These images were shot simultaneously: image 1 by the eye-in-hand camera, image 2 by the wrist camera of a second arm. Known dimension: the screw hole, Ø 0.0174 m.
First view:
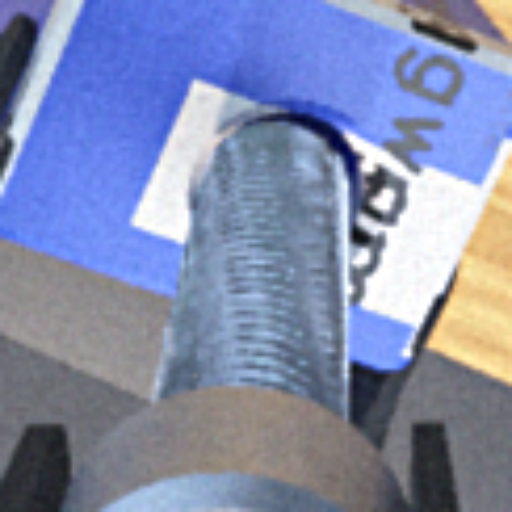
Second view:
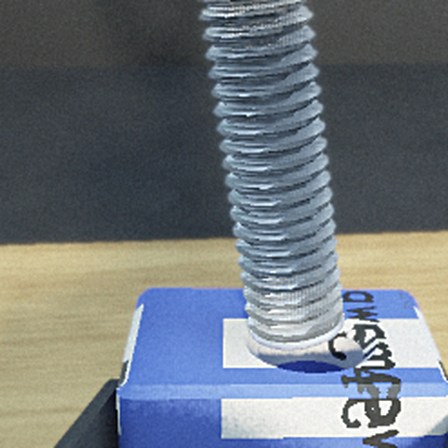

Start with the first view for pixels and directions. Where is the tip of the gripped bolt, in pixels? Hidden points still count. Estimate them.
(273, 189)

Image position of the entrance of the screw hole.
(287, 195)

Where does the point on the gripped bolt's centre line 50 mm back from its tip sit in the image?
(253, 375)

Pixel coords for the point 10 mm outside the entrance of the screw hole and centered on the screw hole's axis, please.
(300, 228)

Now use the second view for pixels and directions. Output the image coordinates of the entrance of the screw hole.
(311, 341)

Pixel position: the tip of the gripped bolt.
(297, 327)

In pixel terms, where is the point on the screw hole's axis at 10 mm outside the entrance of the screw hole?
(314, 284)

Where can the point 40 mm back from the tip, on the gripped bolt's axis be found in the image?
(265, 84)

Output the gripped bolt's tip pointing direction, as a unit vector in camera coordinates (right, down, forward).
[0.09, 0.91, 0.42]

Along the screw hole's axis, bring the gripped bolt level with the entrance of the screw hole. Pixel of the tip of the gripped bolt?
(297, 339)

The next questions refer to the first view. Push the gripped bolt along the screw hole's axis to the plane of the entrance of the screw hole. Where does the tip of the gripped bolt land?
(270, 183)

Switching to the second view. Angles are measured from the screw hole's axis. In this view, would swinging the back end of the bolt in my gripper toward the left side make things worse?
Yes

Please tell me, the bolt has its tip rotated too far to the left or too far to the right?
Too far to the right.

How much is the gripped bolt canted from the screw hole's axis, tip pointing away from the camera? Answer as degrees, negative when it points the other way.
2.4

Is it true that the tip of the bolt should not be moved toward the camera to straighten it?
No

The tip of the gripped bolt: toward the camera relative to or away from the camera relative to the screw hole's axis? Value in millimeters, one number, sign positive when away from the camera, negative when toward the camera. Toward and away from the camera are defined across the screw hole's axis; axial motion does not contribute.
0.4

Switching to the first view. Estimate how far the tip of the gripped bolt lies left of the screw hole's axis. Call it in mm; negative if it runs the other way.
1.3

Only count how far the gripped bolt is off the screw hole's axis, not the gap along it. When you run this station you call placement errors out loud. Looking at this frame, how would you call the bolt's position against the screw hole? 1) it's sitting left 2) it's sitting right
1
